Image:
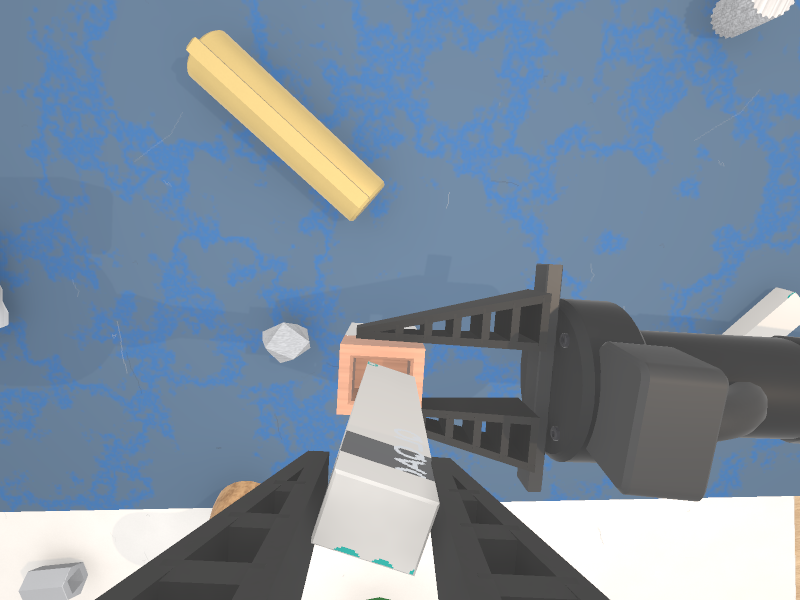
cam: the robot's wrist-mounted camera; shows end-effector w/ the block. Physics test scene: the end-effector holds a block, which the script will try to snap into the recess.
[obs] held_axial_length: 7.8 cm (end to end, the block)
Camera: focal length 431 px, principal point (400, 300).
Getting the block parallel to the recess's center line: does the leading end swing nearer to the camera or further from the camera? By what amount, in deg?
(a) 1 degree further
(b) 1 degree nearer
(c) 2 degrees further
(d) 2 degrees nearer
d

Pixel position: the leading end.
(385, 385)

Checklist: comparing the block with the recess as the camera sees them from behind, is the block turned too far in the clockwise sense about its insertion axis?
Yes

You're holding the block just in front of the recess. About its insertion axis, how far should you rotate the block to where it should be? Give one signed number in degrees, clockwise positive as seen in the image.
-15°

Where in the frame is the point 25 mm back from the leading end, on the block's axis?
(383, 409)

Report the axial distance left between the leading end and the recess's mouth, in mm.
7.2

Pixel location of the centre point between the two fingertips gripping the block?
(378, 473)

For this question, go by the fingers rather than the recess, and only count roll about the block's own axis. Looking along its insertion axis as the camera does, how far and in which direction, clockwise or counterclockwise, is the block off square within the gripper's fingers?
It's 15° clockwise off square in the fingers.

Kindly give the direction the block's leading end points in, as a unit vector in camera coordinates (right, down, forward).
[-0.01, -0.05, 1.00]

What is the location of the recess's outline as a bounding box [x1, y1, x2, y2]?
[350, 358, 410, 404]

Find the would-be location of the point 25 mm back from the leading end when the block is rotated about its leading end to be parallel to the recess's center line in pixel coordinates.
(385, 412)

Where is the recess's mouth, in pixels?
(380, 381)

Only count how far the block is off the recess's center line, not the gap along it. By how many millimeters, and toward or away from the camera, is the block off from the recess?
0.9 mm toward the camera.

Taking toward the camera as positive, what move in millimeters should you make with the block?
-0.9 mm
